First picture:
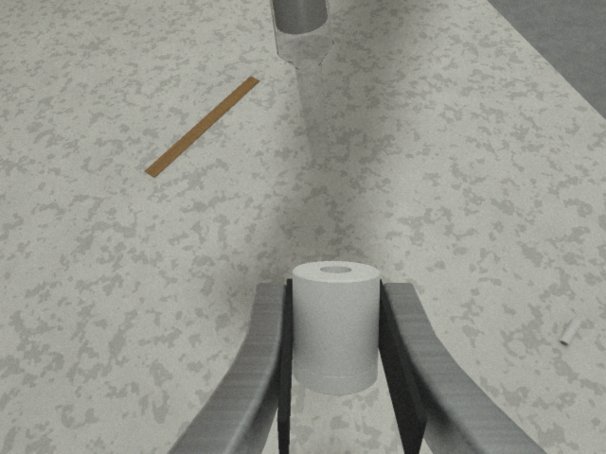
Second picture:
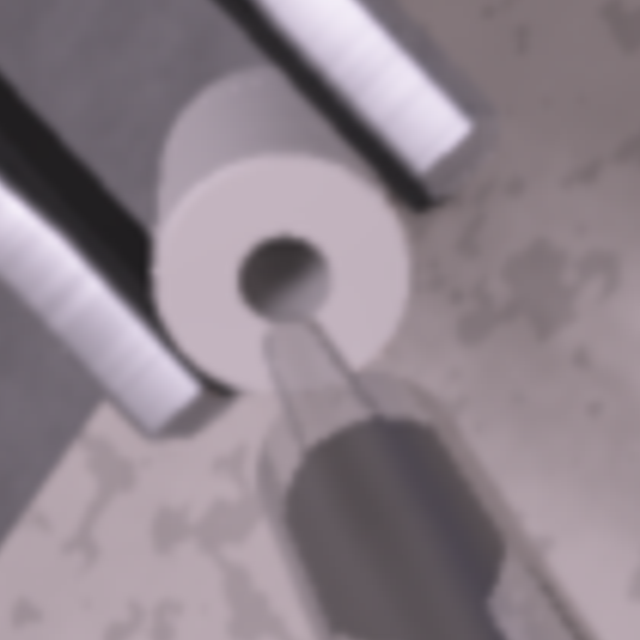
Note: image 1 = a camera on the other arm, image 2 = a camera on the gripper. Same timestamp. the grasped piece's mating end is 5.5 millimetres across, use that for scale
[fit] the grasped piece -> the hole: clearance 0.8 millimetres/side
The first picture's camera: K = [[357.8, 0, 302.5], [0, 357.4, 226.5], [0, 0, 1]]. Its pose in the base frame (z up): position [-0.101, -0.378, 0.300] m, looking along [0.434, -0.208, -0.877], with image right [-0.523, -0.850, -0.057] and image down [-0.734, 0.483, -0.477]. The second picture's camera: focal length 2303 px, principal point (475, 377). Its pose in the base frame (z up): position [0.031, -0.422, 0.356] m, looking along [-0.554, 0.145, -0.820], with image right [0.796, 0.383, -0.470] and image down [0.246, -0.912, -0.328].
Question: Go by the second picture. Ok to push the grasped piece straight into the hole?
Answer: No. Swing the grasped piece's tail end 8.0° left and 3.7° farther from the camera, pivoting on its leading end. Move the grasped piece 0.0048 m farther from the camera. Then guide it straight in.
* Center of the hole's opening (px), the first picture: (335, 269)
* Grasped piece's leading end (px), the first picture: (321, 157)
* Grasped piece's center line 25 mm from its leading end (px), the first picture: (303, 33)
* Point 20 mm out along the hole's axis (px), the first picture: (336, 179)
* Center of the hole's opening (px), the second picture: (284, 280)
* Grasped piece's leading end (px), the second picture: (295, 347)
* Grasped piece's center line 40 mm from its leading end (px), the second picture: (433, 609)
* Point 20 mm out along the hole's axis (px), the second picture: (292, 389)
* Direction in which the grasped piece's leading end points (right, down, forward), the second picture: [-0.24, -0.33, 0.92]
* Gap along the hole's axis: 0.0243 m
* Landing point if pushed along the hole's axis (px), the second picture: (285, 218)
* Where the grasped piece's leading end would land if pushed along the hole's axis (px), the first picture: (320, 272)
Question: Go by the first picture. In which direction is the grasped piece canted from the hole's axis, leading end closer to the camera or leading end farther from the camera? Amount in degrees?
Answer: Closer, 2.0°
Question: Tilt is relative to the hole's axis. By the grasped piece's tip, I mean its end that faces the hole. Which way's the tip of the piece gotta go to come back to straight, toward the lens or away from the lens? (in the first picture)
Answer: Away
